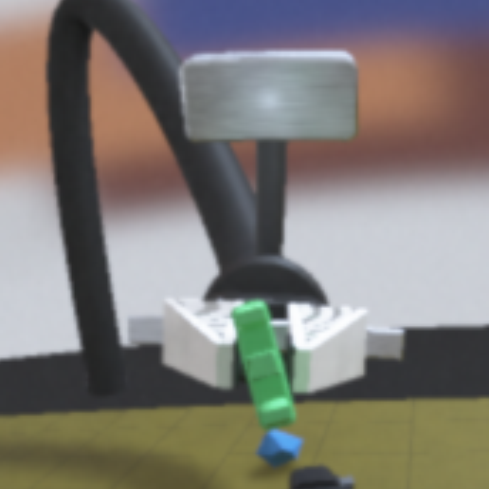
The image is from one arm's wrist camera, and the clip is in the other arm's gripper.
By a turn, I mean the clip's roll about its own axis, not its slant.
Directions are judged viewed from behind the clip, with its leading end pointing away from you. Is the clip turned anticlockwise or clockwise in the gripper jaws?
Clockwise
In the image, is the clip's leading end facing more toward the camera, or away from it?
Toward
